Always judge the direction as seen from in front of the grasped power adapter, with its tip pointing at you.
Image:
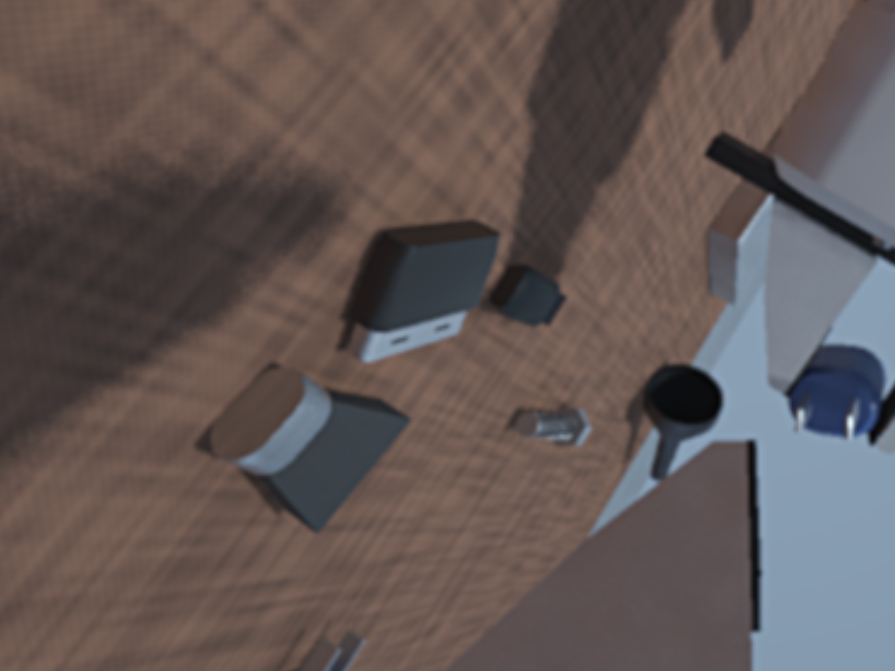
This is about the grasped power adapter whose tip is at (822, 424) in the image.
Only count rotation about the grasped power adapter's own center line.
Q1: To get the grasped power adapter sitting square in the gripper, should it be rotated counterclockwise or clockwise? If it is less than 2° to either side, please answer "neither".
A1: clockwise
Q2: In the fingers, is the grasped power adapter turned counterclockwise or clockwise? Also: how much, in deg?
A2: 28.7° counterclockwise
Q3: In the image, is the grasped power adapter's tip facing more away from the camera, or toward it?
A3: toward
